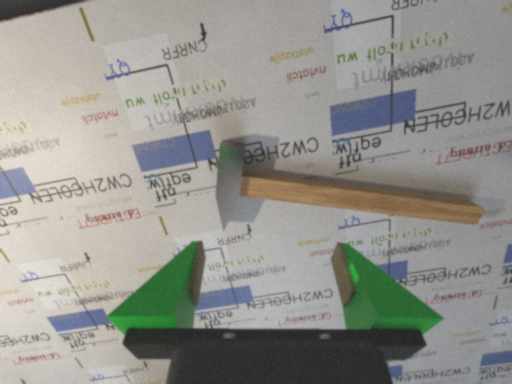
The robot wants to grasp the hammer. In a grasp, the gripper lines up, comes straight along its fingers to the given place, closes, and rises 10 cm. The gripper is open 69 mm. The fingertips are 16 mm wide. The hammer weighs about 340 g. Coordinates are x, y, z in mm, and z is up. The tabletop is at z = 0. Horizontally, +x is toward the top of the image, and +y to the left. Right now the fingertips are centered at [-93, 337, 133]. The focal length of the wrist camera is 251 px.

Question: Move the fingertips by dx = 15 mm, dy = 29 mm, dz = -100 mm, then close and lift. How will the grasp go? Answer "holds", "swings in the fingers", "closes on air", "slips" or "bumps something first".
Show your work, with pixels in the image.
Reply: Open fingertips: [189, 167] and [268, 168]
Their height above the table: 33 mm
Way in: clear.
Between the pads: nothing. They close 8 mm short of it.
Answer: closes on air
